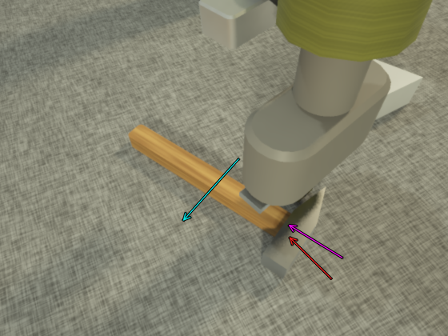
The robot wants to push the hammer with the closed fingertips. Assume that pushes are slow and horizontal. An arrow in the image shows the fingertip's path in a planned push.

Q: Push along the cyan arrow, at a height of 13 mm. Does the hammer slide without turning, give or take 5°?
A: No
